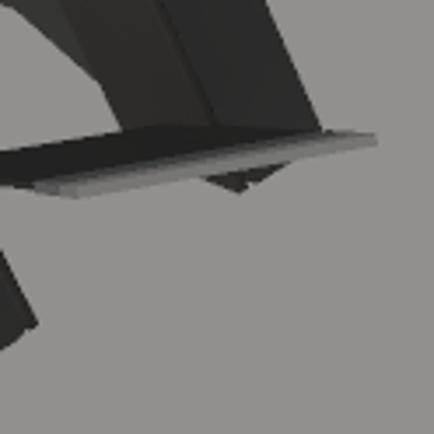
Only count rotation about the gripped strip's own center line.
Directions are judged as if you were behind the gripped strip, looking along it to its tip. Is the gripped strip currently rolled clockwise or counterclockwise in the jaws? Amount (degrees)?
counterclockwise, 22°
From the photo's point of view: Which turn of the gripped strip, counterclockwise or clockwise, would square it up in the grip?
counterclockwise
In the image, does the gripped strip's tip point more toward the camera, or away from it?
toward
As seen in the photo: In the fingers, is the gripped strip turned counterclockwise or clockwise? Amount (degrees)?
clockwise, 22°
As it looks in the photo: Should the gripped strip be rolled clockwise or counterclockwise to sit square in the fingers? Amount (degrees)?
counterclockwise, 22°
